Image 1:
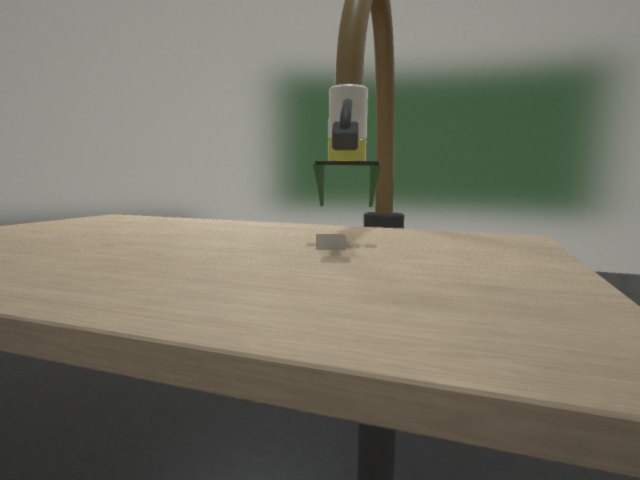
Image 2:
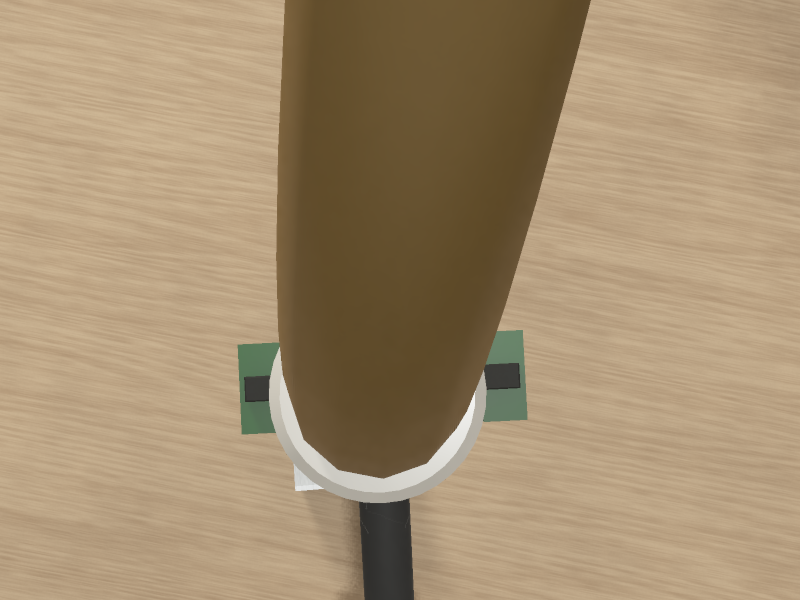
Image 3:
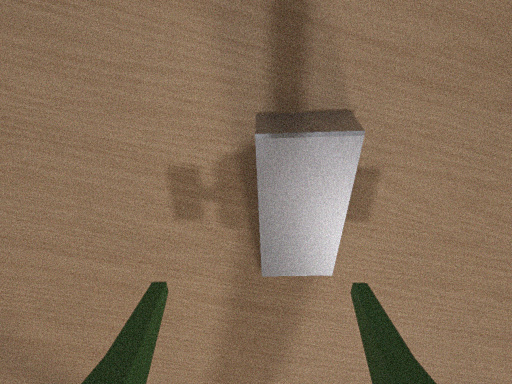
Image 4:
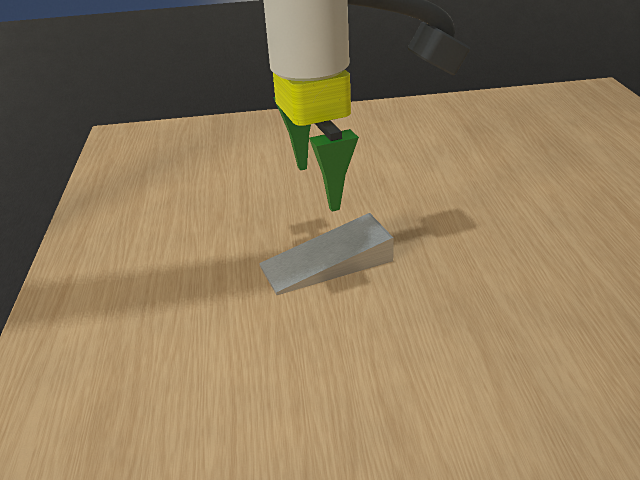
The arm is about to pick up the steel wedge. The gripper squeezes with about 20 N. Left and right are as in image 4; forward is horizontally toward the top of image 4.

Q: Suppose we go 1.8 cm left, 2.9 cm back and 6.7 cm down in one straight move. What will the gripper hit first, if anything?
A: The table
